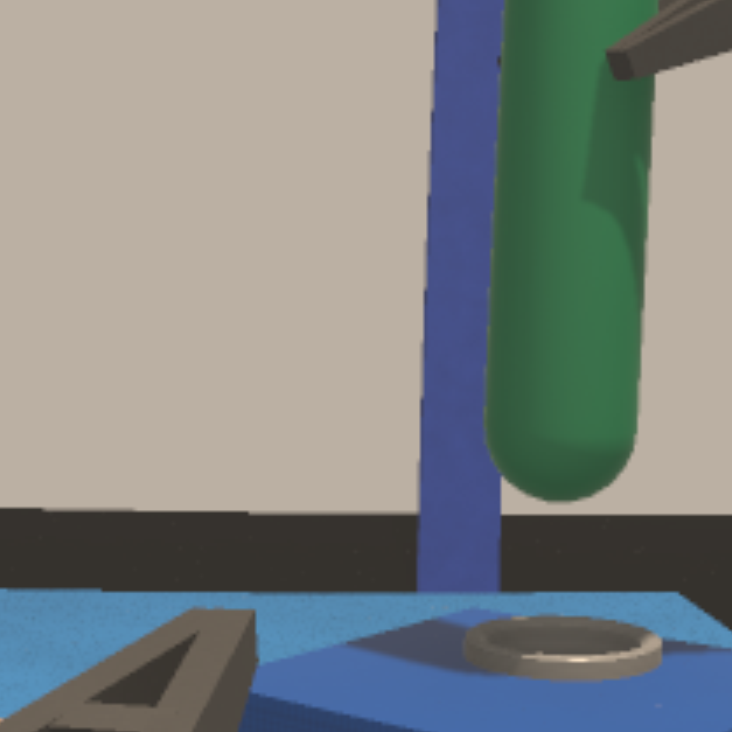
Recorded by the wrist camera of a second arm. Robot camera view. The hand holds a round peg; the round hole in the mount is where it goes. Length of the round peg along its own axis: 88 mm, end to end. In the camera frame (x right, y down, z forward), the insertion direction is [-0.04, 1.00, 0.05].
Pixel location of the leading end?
(557, 500)

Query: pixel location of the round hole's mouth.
(563, 635)

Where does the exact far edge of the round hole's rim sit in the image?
(563, 619)

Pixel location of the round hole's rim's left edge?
(485, 632)

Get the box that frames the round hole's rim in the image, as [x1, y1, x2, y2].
[485, 618, 641, 653]

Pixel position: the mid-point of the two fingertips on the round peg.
(563, 68)

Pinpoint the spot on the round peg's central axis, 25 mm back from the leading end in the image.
(564, 330)

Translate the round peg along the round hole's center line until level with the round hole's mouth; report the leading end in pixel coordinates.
(552, 649)

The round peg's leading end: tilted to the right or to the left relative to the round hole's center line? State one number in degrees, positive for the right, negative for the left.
-1

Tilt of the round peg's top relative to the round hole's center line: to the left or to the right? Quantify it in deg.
1° right

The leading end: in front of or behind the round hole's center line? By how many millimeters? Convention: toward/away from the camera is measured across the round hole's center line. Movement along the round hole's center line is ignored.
Unclear from this view: probably between 16.0 mm in front and 5.0 mm in front. A closer look or another angle would help.

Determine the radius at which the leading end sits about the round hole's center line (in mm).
9.6
